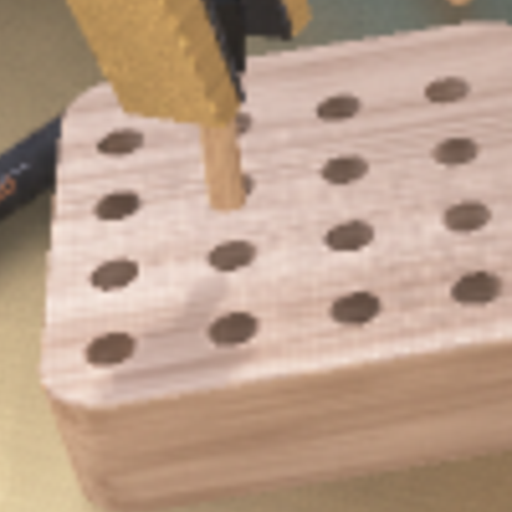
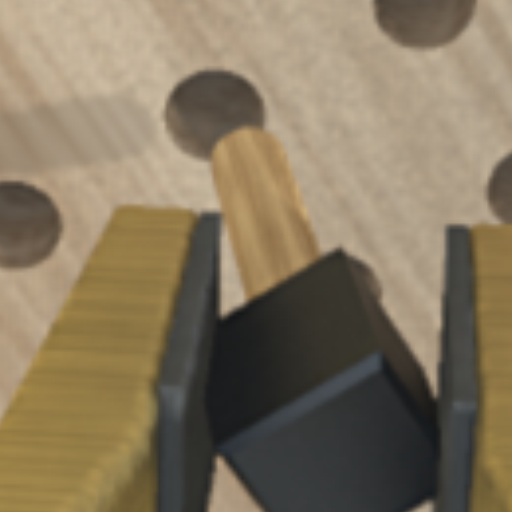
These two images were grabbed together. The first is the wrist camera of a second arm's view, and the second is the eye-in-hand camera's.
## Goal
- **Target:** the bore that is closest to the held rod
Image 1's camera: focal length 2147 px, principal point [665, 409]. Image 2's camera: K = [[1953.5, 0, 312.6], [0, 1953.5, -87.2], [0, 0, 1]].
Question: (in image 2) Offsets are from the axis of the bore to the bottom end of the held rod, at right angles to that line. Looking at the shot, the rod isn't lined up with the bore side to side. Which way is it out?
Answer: Right

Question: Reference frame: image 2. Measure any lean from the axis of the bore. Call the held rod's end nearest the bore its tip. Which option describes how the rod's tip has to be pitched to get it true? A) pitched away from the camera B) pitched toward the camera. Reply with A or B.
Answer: A

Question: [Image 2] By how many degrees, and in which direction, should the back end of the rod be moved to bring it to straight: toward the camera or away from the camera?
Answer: 2°, toward the camera

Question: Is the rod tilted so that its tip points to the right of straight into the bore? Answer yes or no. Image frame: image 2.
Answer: no
